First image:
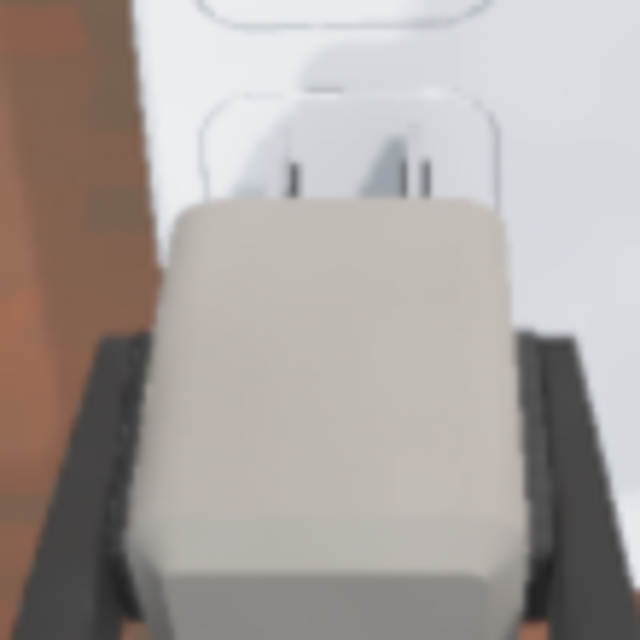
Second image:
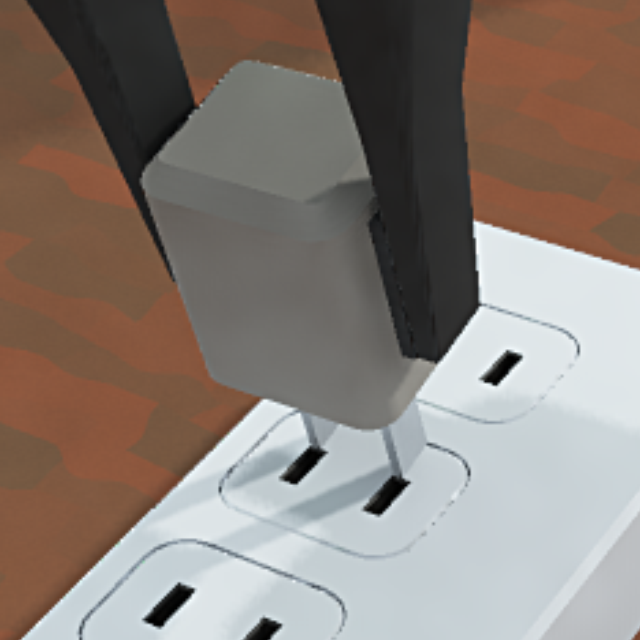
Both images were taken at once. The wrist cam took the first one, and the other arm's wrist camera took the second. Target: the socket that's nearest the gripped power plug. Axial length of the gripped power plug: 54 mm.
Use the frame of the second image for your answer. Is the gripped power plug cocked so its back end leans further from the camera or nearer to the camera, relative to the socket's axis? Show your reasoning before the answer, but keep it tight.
If it were straight, the gripped power plug would be seen about 50° from end-on
It's seen about 43° from end-on
Its back end leans 50 - 43 = 7° nearer to the camera, so its tip points further from the camera
Answer: Nearer
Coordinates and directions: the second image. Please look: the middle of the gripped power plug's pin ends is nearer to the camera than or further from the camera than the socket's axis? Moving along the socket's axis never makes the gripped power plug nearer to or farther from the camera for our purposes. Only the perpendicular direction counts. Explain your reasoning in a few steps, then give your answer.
The second image: tip at [369, 446], socket at [344, 480]
The first image: tip at [347, 143], socket at [350, 195]
Let g be the gap along the axis, d the offset away from the second image's camera, and s the offset to the right in the second image
s ≈ 3.6 mm
In the second image it looks 4.0 mm out along the axis: 0.76 g + 0.65 d - 0.01 s = 4.0
In the first image it looks -4.9 mm out along the axis: 0.53 g - 0.67 d - 0.52 s = -4.9
Solving: g = 0.9 mm, d = 5.2 mm
Answer: Further
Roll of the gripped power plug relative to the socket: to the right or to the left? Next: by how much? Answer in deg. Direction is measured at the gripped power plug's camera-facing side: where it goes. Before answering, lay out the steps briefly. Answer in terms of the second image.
Across its tip, its midline runs from [324, 431] to [415, 462]
Matched to the socket, that would run from [324, 431] to [415, 462]
So it's rolled about 0°
Answer: 0 deg
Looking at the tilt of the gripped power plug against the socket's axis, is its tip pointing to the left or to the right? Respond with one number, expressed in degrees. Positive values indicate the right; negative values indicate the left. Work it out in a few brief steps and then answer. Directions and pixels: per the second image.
Tip at [369, 446]
50 mm back along its center line: [286, 157]
If it were straight, that would be at [342, 112]
The difference has a component of 59.0 px to the left
At about 8.8 px/mm, that's 59.0 / 8.8 = 6.7 mm
Its back end leans asin(6.7 / 50) = 8° that way, so its tip points to the right
Answer: 8
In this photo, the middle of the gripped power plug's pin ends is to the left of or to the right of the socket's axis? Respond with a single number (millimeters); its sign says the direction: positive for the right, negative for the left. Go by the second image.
3.6
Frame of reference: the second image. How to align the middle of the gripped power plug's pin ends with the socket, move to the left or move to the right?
Left
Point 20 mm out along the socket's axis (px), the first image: [350, 316]
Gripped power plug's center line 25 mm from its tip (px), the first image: [339, 340]
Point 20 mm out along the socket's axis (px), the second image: [333, 356]
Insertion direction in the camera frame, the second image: [0.06, 0.73, 0.68]
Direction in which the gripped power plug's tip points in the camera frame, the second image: [0.18, 0.61, 0.77]
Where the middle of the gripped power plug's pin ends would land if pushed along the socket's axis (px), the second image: [369, 451]
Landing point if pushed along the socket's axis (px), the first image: [347, 139]
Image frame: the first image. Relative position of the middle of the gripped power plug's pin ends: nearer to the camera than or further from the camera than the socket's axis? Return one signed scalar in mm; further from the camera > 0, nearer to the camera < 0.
-6.3
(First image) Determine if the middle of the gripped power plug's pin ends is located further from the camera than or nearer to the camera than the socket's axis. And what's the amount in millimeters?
Nearer, 6.3 mm
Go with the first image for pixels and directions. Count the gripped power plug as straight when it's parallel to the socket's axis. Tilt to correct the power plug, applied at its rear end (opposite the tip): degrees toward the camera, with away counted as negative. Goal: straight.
11°
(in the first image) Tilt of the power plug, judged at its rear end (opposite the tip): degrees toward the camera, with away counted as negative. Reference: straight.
-11°
